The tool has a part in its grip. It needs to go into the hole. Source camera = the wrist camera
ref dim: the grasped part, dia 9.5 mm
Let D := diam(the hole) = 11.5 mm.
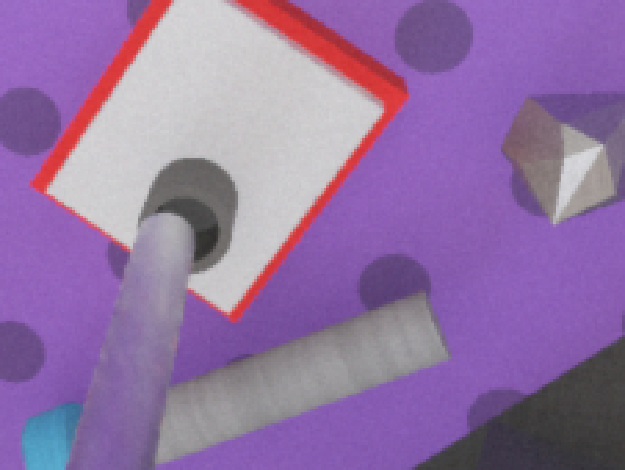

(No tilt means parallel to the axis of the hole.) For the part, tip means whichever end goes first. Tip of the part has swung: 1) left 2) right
1
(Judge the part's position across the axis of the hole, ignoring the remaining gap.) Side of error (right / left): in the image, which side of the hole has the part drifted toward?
Left
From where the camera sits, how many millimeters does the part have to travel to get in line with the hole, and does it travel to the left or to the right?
2 mm, to the right
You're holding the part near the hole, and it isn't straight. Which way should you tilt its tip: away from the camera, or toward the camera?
away
